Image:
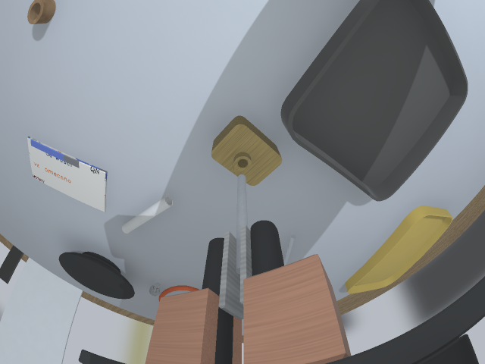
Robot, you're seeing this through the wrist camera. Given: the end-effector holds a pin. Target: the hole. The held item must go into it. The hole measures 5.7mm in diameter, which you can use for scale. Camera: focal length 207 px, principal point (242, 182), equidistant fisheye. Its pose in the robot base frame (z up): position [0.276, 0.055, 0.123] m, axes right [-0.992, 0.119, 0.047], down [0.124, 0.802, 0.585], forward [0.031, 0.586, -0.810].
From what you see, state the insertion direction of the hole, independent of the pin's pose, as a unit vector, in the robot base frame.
[0.00, 0.00, -1.00]
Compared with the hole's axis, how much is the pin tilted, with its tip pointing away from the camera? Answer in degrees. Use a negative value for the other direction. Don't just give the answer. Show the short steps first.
If it were straight, the pin would be seen about 35° from end-on
It's seen about 31° from end-on
Its tail end leans 35 - 31 = 4° nearer to the camera, so its tip points further from the camera
So: 4
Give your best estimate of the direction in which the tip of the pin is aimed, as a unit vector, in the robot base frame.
[-0.03, 0.07, -1.00]
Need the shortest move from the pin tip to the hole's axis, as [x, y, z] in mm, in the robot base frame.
[-1.3, -0.5, 0.0]
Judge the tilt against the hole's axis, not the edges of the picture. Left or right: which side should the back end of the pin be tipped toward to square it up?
Right
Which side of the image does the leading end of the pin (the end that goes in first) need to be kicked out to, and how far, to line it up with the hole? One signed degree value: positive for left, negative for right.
2°
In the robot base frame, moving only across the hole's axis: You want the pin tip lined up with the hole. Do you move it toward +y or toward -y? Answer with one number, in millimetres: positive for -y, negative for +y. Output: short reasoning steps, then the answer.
Move to the right ≈ 1.3 mm, along [-1.00, 0.05, 0.00]
Move further from the camera ≈ -0.5 mm, along [0.05, 1.00, 0.00]
y: 1.3 × 0.05 + -0.5 × 1.0 = -0.4 mm
So: 0.4
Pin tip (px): (241, 178)
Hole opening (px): (242, 163)
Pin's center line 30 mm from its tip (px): (242, 216)
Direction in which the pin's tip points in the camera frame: [-0.01, -0.53, 0.85]
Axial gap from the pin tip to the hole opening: 13.3 mm
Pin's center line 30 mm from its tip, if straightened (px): (245, 219)
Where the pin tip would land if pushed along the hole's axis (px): (240, 164)
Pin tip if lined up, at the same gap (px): (244, 177)
